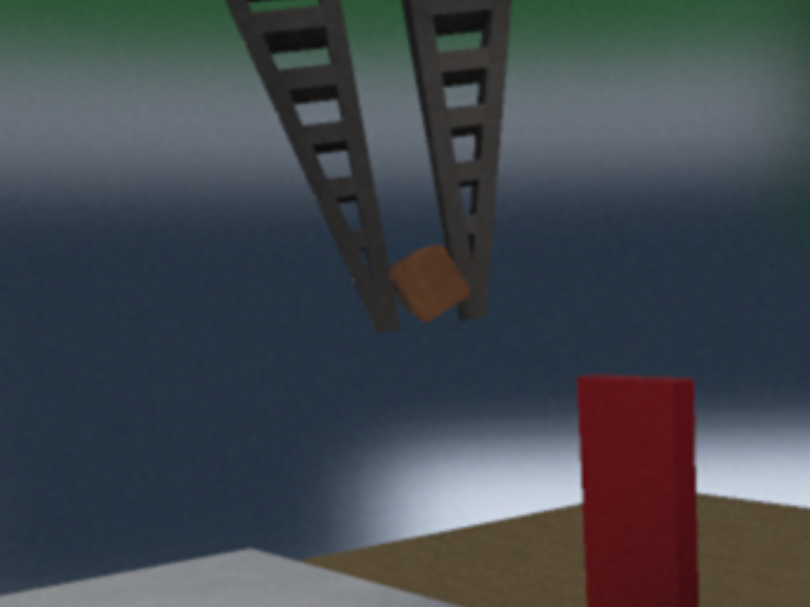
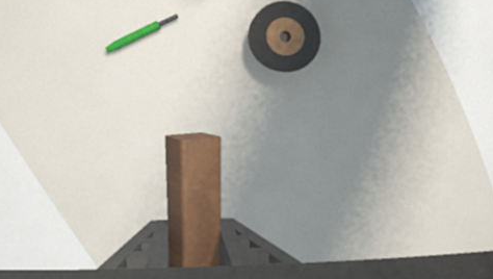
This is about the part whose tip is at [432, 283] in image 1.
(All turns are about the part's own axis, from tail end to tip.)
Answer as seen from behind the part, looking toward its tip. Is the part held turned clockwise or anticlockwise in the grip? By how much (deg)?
23.2° clockwise
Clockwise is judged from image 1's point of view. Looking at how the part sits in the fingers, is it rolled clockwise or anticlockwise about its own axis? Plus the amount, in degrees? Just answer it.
23.2° anticlockwise
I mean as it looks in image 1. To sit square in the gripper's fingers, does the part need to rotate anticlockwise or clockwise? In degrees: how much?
23.2° clockwise
